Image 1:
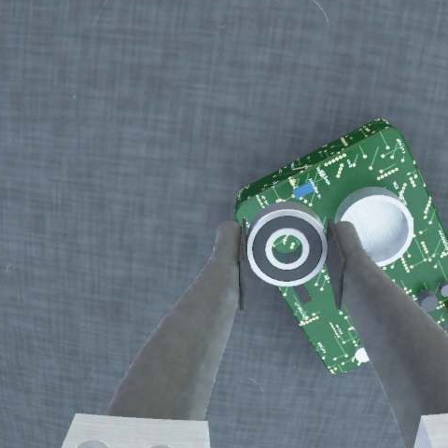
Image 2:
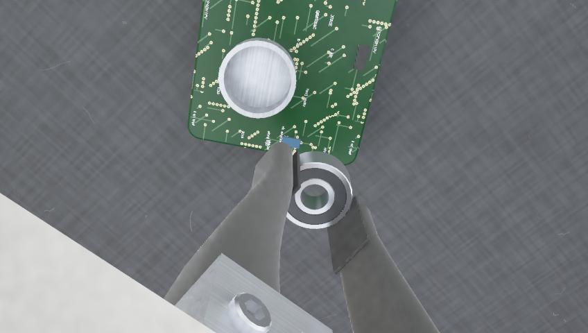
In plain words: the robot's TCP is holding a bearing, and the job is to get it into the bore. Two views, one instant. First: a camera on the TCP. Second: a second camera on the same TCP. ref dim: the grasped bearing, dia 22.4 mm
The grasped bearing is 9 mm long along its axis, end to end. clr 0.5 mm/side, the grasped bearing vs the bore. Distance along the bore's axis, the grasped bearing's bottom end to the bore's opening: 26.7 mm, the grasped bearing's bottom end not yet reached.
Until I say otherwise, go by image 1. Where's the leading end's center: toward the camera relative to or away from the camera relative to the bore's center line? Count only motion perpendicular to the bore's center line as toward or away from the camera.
toward

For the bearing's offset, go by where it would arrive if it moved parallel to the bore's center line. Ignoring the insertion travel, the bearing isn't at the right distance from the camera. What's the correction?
Move it farther from the camera.

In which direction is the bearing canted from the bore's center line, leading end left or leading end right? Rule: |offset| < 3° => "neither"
neither

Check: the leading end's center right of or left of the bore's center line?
left

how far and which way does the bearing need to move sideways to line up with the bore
27 mm right
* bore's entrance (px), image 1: [376, 232]
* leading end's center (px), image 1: [286, 239]
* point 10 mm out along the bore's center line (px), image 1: [382, 243]
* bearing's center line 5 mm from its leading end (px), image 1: [286, 244]
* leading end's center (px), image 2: [314, 184]
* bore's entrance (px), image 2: [257, 80]
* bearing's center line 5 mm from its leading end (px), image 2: [314, 191]
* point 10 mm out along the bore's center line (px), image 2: [255, 86]
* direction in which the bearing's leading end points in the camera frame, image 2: [0.04, -0.40, 0.91]
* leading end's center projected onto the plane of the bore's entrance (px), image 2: [311, 156]
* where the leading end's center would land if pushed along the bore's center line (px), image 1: [282, 207]
